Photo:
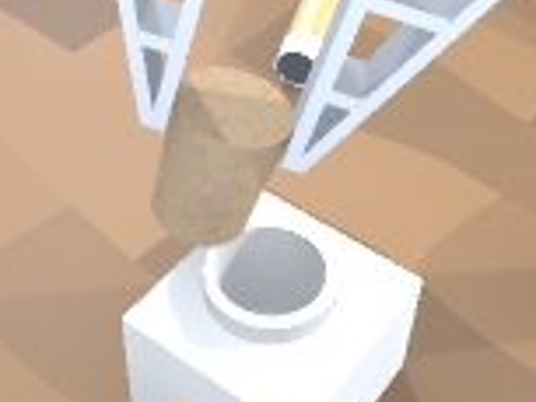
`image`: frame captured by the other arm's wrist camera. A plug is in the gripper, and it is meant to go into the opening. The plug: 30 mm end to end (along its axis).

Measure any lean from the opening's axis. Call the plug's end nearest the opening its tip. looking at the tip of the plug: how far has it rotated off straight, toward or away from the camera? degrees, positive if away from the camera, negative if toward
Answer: -3°

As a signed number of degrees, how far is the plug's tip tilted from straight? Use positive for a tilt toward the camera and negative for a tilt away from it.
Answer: +3°

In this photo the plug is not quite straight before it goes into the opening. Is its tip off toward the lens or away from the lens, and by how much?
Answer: Toward the lens, 3°

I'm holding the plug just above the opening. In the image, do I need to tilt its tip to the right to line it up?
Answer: Yes

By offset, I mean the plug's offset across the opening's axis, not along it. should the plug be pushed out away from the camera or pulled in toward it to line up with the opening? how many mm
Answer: pulled in toward the camera, 14.0 mm

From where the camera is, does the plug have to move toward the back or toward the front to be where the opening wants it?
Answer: front

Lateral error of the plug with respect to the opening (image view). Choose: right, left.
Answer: Left
